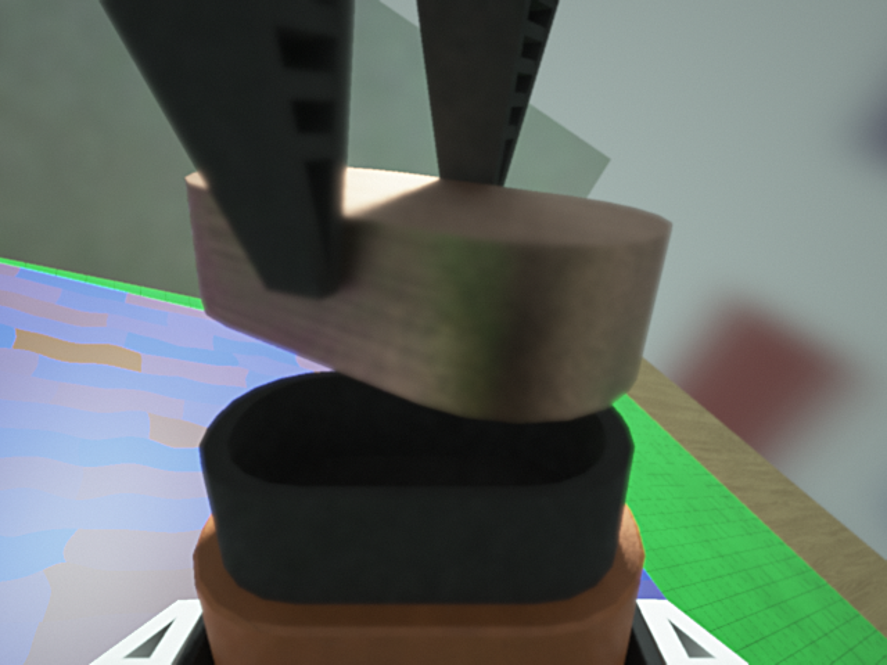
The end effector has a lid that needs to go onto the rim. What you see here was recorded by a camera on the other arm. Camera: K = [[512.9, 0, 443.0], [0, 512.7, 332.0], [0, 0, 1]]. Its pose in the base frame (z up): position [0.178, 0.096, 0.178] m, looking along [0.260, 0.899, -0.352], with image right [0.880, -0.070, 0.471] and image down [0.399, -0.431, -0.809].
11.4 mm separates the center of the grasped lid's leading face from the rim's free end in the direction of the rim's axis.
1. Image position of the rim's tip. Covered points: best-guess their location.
(418, 421)
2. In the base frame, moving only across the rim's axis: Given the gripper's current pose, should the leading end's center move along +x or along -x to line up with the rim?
+x
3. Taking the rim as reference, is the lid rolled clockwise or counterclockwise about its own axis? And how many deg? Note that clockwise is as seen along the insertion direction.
clockwise, 33 degrees
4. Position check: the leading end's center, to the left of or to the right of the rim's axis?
left
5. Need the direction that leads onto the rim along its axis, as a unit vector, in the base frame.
[0.47, -0.05, -0.88]
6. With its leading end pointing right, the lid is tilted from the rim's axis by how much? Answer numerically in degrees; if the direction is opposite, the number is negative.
-4
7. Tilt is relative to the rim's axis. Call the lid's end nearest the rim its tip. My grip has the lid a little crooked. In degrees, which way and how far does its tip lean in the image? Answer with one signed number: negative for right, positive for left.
4°
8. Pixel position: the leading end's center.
(405, 318)
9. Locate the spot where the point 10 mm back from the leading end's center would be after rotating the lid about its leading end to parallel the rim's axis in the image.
(402, 237)
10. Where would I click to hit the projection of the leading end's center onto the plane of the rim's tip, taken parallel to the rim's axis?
(407, 399)
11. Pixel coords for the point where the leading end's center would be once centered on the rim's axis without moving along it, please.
(417, 335)
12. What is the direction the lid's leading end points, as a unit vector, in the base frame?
[0.41, -0.05, -0.91]
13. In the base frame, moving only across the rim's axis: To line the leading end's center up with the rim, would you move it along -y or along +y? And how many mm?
-y, 5 mm
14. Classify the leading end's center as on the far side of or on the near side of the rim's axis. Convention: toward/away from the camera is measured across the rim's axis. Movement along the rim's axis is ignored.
far side
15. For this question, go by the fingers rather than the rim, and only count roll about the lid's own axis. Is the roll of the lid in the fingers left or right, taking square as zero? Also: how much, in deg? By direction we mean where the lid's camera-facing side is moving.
left, 5 degrees
